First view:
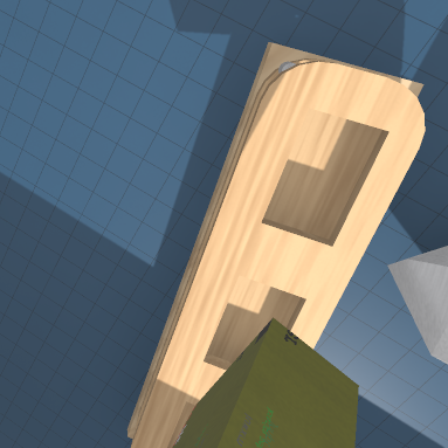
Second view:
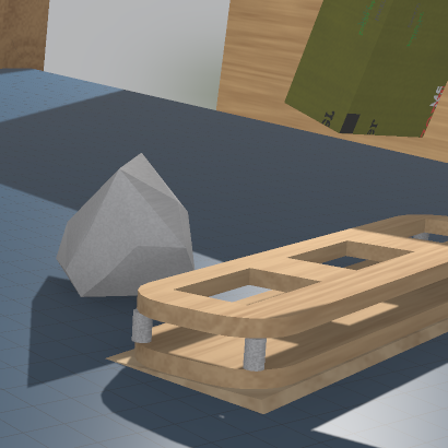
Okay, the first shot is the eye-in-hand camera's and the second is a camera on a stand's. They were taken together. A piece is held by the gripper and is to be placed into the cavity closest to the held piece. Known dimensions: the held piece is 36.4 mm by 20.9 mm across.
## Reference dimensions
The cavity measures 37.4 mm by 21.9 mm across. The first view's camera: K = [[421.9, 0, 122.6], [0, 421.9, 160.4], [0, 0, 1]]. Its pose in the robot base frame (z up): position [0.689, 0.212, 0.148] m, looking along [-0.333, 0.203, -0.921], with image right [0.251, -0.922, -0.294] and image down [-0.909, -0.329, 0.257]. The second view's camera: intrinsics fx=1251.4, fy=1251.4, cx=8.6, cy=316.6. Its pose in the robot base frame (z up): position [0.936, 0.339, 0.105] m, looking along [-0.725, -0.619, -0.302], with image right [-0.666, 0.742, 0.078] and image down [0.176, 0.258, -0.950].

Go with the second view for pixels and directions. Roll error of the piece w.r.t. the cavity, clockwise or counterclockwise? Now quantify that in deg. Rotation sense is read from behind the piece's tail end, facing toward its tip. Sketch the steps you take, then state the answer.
Across its tip, its midline runs from [327, 105] to [382, 135]
Matched to the cavity, that would run from [322, 105] to [386, 135]
So it's rolled about 12° clockwise
Final answer: 12° clockwise
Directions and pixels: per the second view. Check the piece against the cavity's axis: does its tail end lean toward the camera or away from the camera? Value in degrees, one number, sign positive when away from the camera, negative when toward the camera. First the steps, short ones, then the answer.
If it were straight, the piece would be seen about 85° from end-on
It's seen about 78° from end-on
Its tail end leans 85 - 78 = 7° toward the camera, so its tip points away from the camera
Final answer: -7
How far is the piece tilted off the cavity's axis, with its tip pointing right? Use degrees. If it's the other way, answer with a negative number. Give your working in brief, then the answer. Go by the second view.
Tip at [354, 120]
30 mm back along its center line: [397, 15]
If it were straight, that would be at [364, 8]
The difference has a component of 33.0 px right
At about 3.88 px/mm, that's 33.0 / 3.88 = 8.5 mm
Its tail end leans asin(8.5 / 30) = 16° that way, so its tip points left
Final answer: -16
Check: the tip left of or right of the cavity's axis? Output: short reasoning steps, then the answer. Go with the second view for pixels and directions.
Tip at [354, 120], cavity at [351, 254]
Gap along the axis ≈ 40.2 mm
Pushed straight in, it lands at [340, 262]
Its miss has a component of 10.4 px left
Scale that way ≈ 3.58 px/mm
Offset = 10.4 / 3.58 = 2.9 mm
Final answer: left
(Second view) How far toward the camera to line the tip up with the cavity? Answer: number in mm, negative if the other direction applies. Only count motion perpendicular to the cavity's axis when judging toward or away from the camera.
-12.9
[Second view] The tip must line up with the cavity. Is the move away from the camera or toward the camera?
away
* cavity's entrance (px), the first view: [252, 331]
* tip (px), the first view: [268, 396]
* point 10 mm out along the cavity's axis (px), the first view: [253, 352]
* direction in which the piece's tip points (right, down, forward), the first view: [0.51, -0.18, 0.84]
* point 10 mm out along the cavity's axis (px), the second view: [355, 220]
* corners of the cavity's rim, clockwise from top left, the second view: [286, 257], [347, 240], [414, 251], [356, 270]
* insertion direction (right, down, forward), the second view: [-0.03, 0.97, 0.26]
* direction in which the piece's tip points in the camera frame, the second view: [-0.26, 0.86, 0.43]
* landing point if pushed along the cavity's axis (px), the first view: [256, 298]
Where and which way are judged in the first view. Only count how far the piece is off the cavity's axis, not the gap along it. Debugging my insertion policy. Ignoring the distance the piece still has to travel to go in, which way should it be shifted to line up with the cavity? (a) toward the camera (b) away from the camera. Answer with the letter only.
b
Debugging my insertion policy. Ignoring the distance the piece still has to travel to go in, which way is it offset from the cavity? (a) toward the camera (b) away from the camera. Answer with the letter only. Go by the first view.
a
